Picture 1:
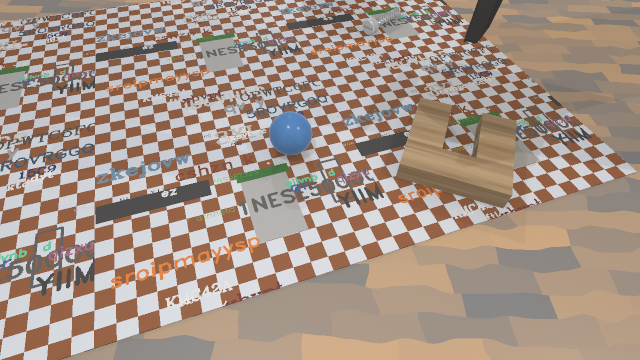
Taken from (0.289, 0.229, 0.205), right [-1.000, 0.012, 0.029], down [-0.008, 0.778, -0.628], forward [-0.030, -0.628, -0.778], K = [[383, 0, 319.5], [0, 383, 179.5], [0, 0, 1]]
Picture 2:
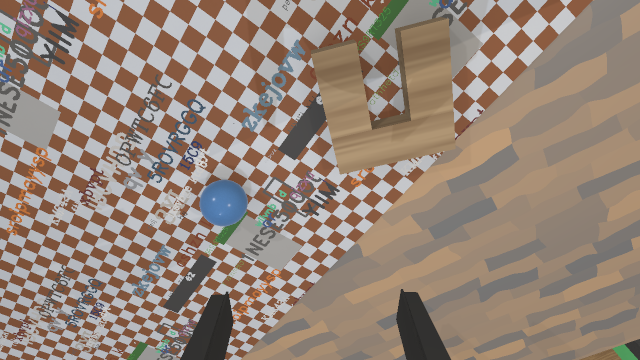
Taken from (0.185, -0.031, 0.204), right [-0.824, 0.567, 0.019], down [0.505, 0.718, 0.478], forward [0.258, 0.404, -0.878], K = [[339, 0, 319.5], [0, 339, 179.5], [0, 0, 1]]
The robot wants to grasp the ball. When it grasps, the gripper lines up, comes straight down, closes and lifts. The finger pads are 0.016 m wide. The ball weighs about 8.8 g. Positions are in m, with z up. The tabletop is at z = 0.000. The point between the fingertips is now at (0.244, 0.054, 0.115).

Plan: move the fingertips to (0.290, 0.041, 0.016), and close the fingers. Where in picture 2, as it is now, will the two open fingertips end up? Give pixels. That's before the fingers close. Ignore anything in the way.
(195, 202) and (292, 202)

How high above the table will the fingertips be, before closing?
0.016 m

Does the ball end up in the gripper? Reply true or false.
true
